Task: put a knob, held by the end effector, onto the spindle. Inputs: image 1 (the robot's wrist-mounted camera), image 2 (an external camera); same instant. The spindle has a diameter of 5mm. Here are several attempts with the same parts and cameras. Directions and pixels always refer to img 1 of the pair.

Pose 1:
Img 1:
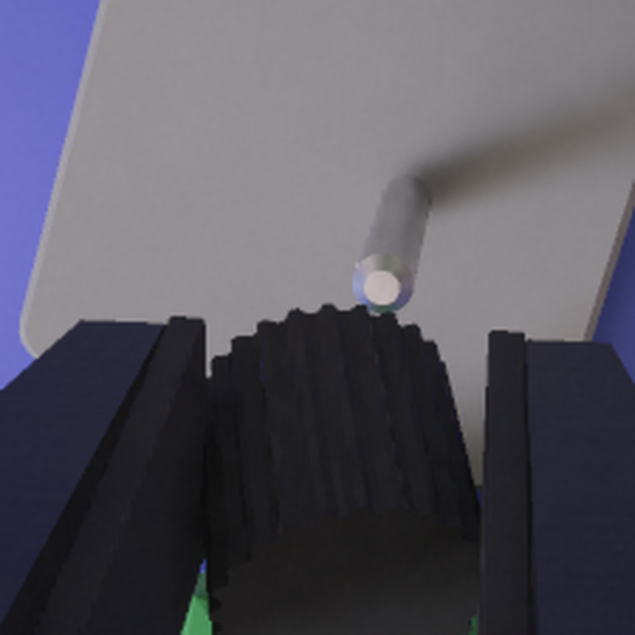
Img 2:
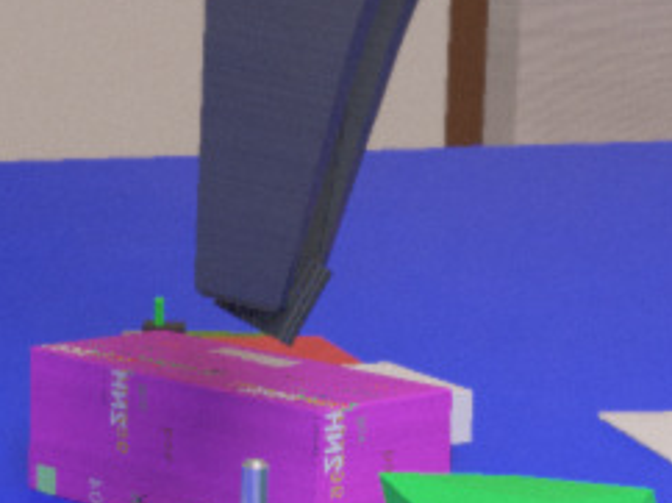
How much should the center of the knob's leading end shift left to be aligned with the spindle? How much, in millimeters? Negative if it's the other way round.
-1.8

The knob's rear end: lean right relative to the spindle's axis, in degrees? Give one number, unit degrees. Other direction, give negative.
19

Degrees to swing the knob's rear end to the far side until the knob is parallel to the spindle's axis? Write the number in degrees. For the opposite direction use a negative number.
-22

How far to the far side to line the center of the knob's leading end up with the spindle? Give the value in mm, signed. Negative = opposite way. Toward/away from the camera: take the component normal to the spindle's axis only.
0.3
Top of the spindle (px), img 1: (381, 287)
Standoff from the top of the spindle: 25.2 mm

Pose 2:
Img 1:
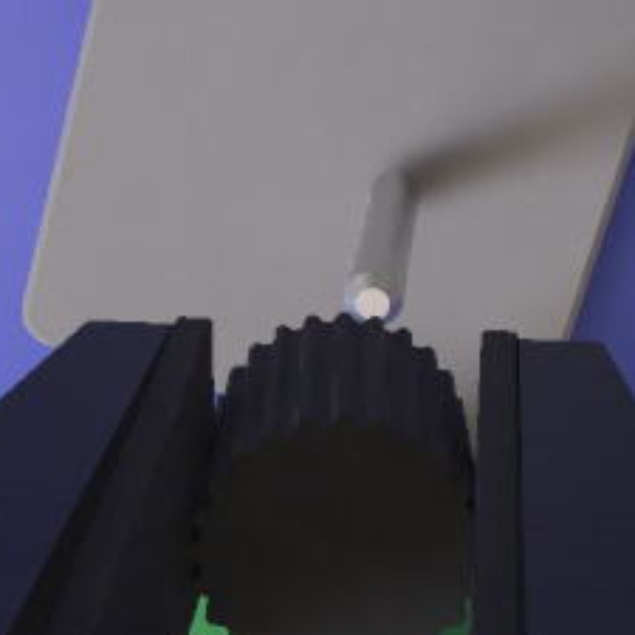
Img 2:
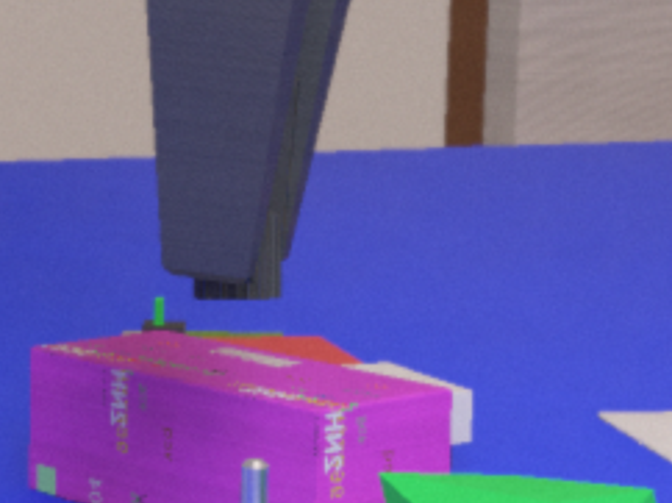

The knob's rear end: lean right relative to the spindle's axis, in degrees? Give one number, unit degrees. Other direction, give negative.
5

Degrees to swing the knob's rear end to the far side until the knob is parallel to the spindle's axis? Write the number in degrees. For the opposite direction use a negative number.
4

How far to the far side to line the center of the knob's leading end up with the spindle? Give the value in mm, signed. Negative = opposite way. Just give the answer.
4.1
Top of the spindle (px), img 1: (372, 304)
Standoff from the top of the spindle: 29.6 mm

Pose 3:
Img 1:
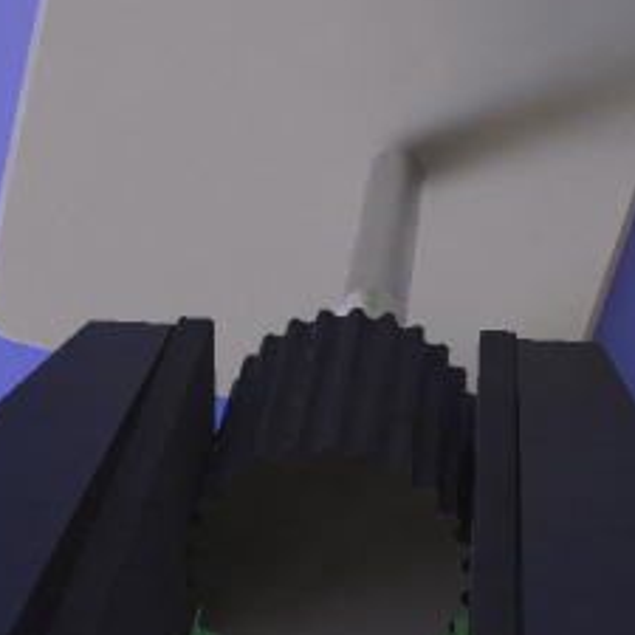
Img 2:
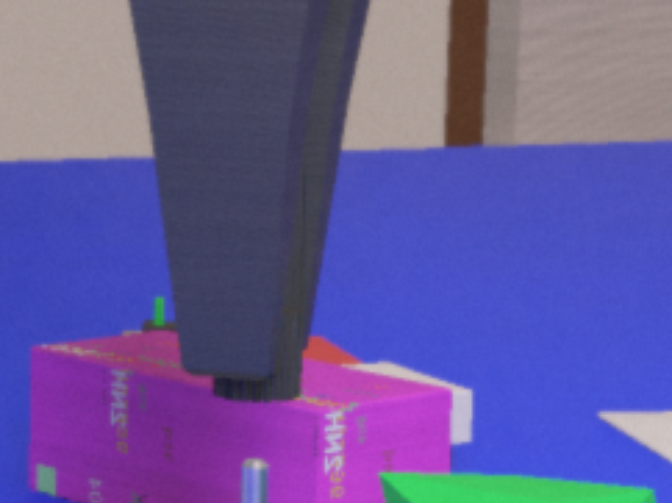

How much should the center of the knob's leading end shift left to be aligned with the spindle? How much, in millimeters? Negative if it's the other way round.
0.0

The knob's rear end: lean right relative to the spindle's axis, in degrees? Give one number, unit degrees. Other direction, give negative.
0

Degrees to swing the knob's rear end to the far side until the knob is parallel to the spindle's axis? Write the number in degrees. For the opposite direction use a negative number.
0

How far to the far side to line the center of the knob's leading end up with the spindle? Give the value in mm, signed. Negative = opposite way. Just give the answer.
0.0
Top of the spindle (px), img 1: (369, 327)
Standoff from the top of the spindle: 12.2 mm

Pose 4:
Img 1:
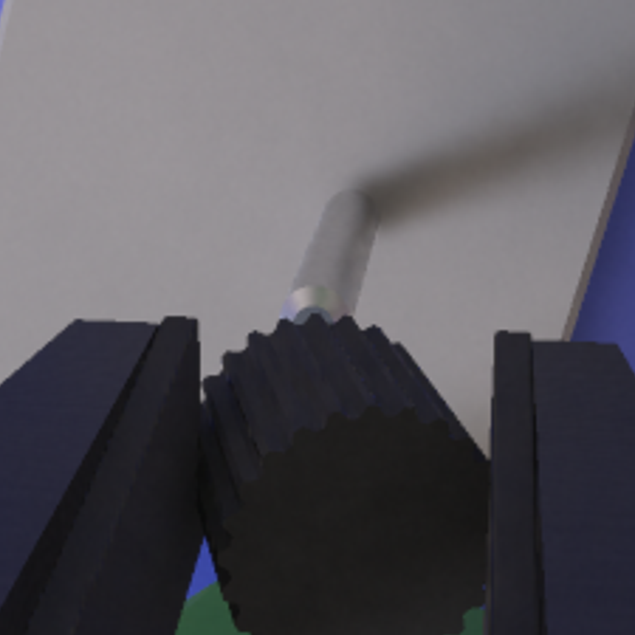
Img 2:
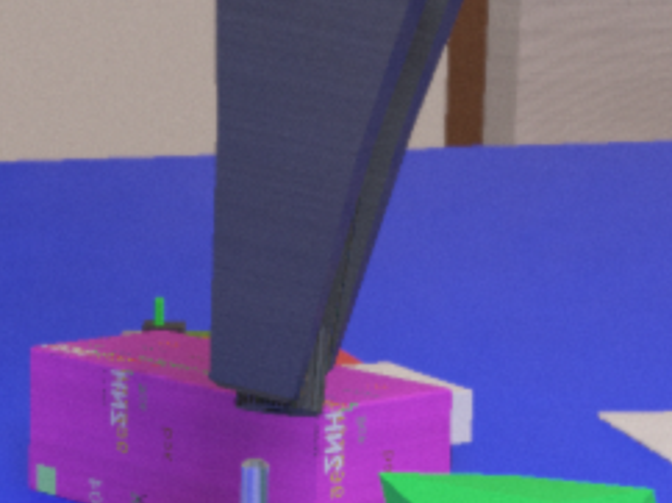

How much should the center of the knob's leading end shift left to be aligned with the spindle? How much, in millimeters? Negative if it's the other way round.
2.0

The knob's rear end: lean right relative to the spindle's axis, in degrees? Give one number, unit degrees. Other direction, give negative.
17

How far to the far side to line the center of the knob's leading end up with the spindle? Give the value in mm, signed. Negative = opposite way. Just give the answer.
-3.5
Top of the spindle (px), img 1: (313, 325)
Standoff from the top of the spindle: 9.3 mm
